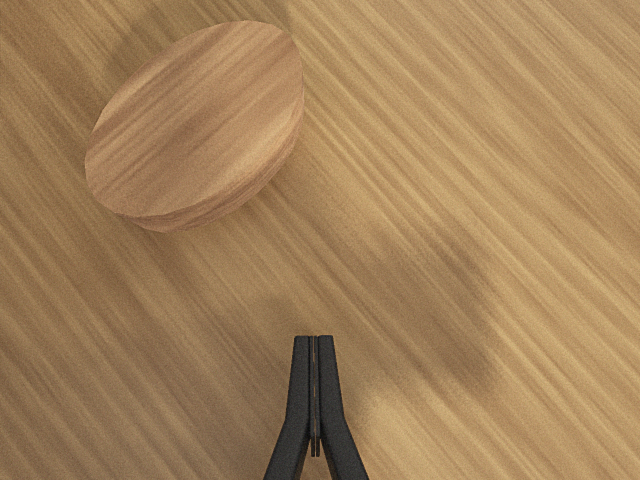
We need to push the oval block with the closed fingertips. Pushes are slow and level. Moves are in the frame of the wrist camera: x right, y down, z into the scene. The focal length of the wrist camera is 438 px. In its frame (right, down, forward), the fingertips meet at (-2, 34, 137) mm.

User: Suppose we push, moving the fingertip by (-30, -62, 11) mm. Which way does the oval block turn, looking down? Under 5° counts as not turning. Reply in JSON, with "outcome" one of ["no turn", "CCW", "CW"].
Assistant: {"outcome": "no turn"}

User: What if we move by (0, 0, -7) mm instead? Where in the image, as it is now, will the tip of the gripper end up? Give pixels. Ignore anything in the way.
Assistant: (313, 353)

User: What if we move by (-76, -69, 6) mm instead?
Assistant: (80, 133)

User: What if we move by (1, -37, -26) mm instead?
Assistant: (314, 226)
